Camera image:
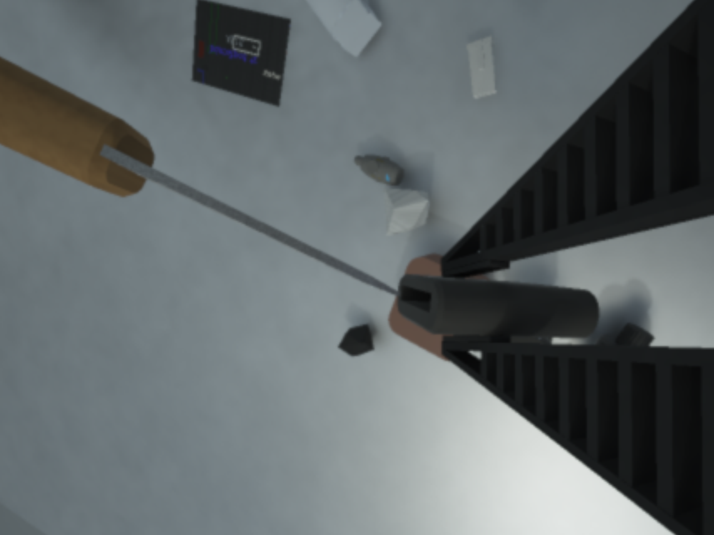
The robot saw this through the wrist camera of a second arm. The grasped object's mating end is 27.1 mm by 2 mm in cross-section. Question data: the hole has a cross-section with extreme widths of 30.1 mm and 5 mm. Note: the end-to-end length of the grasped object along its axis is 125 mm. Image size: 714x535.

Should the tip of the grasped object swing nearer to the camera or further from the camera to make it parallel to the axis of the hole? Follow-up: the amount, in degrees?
0 deg
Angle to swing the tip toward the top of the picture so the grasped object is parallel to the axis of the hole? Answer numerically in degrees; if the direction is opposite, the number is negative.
22
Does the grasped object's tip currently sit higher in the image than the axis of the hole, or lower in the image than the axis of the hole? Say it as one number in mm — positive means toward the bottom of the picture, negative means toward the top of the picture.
-1.4
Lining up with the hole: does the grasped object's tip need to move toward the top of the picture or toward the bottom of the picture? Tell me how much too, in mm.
down, 1.4 mm
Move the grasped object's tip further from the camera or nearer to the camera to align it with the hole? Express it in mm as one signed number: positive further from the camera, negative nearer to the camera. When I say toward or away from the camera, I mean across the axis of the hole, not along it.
9.4
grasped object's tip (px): (387, 290)
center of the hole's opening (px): (414, 297)
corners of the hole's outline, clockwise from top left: (401, 284), (431, 293), (429, 313), (400, 300)
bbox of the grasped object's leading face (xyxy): [377, 285, 399, 296]
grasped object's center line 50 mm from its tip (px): (186, 192)
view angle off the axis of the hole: 74 deg
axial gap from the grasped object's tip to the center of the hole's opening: 10.0 mm
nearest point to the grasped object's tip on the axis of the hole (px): (379, 295)
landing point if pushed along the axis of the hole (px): (424, 292)
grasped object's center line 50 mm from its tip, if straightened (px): (167, 276)
